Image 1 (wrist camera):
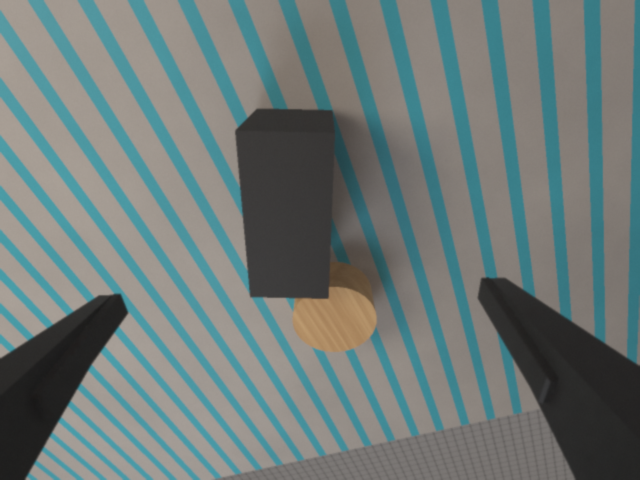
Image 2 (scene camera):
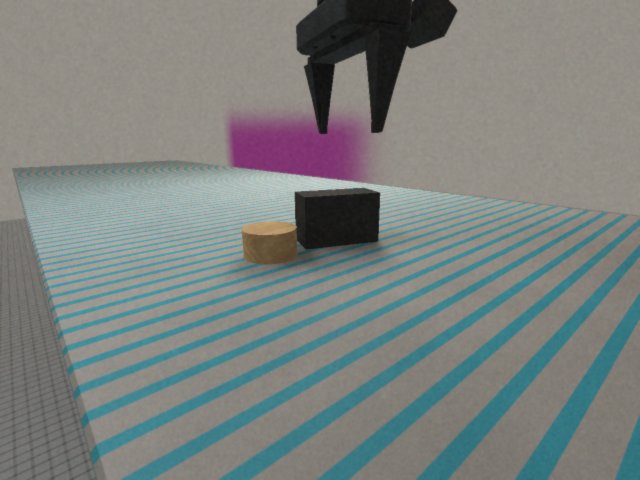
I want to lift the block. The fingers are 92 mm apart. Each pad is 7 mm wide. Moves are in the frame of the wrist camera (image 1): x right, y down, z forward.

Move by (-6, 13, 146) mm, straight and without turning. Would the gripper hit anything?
Yes
